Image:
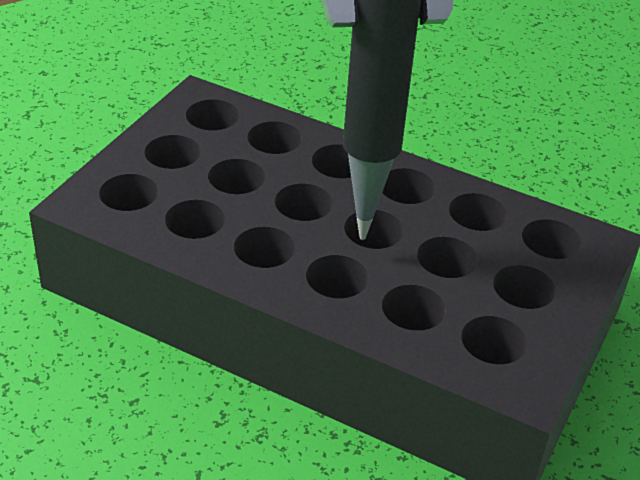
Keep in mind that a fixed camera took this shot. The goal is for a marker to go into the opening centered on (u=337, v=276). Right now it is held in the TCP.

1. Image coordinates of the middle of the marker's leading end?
(362, 237)
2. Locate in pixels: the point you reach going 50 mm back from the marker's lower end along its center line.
(380, 72)
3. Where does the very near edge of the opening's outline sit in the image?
(334, 298)
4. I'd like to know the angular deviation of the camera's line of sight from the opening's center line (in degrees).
46°
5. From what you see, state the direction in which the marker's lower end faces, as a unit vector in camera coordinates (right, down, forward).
[-0.05, 0.75, 0.66]
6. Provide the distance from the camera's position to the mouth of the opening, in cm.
27.9 cm
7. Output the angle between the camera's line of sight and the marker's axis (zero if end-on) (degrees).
49°
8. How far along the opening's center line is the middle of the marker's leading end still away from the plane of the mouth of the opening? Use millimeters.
7 mm
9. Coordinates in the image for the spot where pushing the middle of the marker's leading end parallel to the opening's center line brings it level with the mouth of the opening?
(360, 257)
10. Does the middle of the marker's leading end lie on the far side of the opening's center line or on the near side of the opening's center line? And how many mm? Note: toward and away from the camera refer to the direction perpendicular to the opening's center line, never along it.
Far side, 8 mm
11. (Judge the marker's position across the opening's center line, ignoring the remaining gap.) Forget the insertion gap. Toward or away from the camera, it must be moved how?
Toward the camera
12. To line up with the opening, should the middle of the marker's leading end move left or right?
Left
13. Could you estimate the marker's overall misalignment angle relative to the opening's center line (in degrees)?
0°
